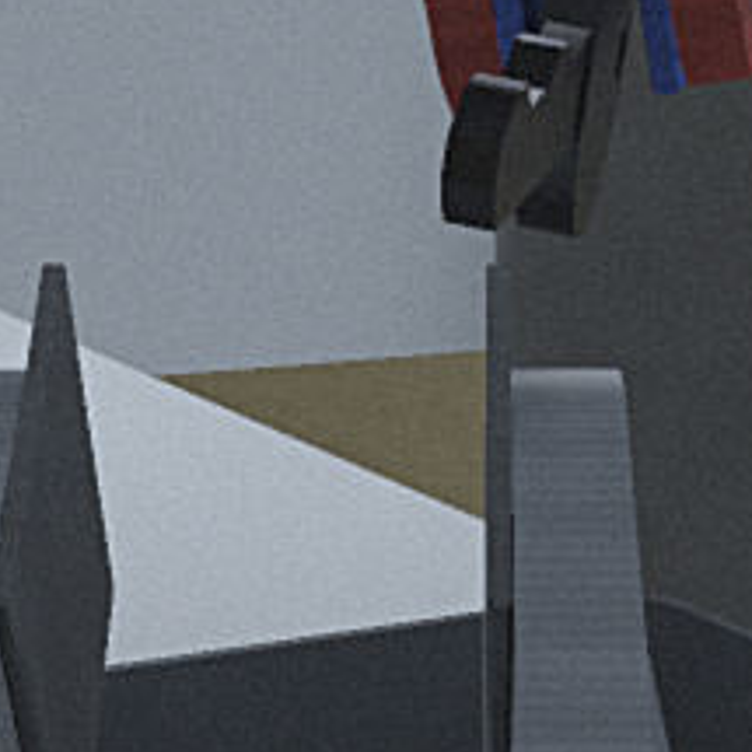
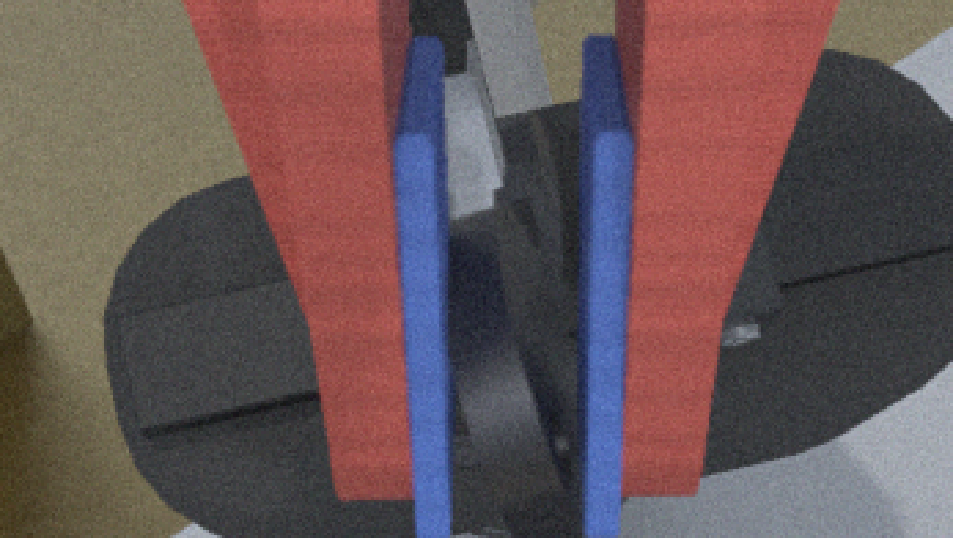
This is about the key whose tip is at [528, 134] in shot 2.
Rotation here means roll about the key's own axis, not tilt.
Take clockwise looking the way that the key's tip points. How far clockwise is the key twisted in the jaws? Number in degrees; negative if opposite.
-19
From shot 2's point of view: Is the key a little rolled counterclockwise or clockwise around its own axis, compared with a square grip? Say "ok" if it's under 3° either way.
counterclockwise
